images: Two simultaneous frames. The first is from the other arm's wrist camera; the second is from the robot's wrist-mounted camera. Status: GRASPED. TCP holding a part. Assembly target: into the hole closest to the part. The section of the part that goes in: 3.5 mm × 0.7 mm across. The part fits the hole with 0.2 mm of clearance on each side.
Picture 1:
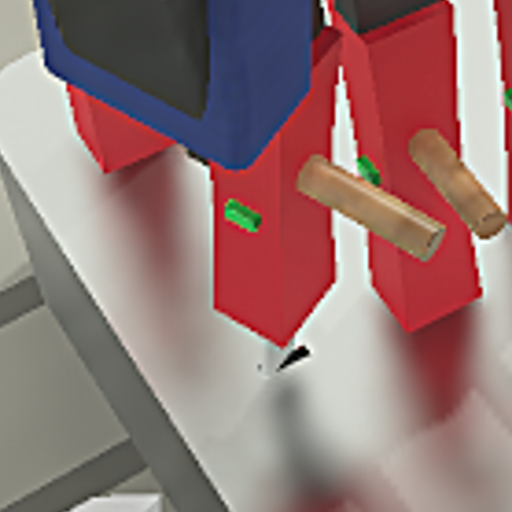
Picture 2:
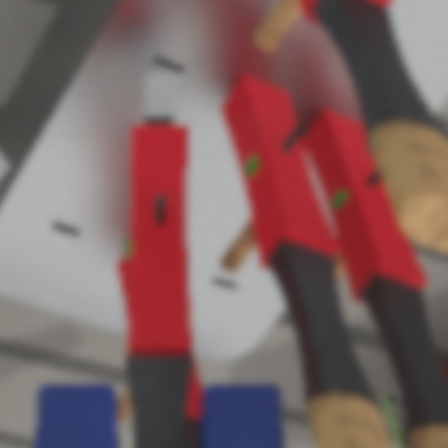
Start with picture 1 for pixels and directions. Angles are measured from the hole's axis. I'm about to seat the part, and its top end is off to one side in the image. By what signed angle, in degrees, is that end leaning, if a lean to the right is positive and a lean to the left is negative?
5°
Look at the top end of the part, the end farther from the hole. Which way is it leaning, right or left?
Right
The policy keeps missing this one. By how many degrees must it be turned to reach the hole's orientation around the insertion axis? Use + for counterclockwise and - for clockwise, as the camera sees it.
-28°
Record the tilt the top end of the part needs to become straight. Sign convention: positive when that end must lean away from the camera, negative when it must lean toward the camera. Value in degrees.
13°
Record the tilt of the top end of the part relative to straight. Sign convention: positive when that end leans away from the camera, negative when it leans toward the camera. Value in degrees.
-13°
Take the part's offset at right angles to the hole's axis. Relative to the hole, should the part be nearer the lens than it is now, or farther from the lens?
Farther
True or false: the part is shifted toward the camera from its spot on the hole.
True
